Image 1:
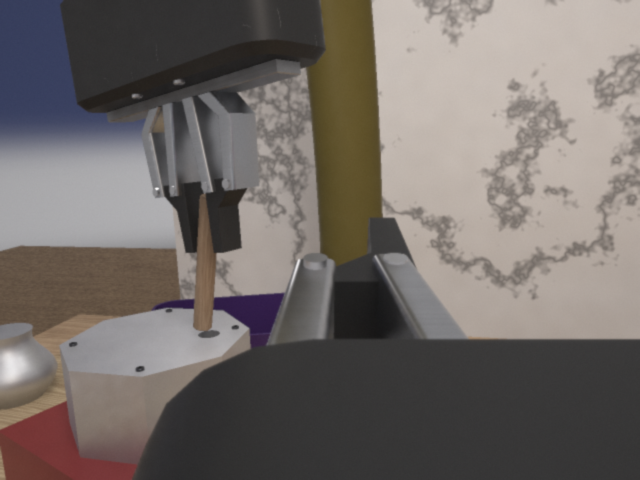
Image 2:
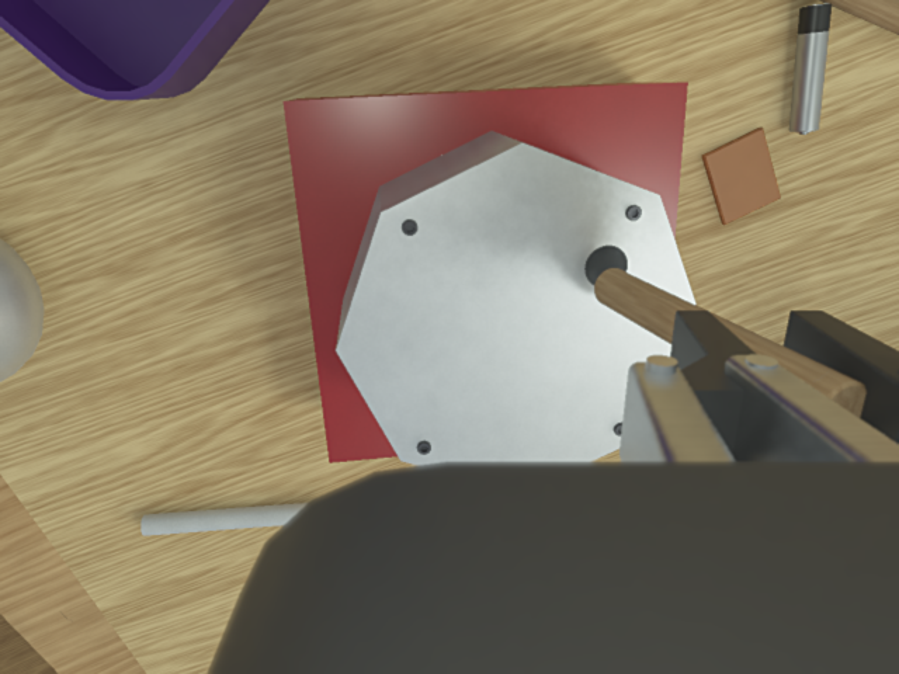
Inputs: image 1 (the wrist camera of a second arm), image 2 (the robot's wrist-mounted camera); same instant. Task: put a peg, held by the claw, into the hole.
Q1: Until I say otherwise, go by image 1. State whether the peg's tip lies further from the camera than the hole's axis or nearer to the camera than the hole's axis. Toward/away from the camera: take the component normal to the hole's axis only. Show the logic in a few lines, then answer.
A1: Image 1: tip at (202, 327), hole at (209, 334)
Image 2: tip at (610, 286), hole at (606, 267)
Let g be the gap along the axis, d the offset away from image 1's camera, and s the offset to the right in image 1
s ≈ -3.2 mm
In image 1 it looks 4.2 mm out along the axis: 0.94 g + 0.35 d = 4.2
In image 2 it looks 4.0 mm out along the axis: 0.42 g - 0.91 d + 0.02 s = 4.0
Solving: g = 5.2 mm, d = -2.1 mm
=> Nearer

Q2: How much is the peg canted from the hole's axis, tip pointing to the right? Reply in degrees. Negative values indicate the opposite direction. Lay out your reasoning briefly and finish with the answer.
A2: Tip at (202, 327)
50 mm back along its center line: (207, 241)
If it were straight, that would be at (195, 238)
The difference has a component of 11.7 px to the right
At about 1.93 px/mm, that's 11.7 / 1.93 = 6.1 mm
Its back end leans asin(6.1 / 50) = 7° that way, so its tip points to the left
=> -7

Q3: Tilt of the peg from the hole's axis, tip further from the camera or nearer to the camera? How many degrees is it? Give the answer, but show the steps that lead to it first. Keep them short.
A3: If it were straight, the peg would be seen about 70° from end-on
It's seen about 62° from end-on
Its back end leans 70 - 62 = 8° nearer to the camera, so its tip points further from the camera
=> Further, 8°
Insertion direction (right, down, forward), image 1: [0.04, 0.98, 0.19]
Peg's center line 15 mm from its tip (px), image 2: (641, 303)
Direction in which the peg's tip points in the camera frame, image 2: [-0.30, -0.34, 0.89]
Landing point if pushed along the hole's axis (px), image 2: (603, 280)
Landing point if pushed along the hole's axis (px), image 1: (203, 336)
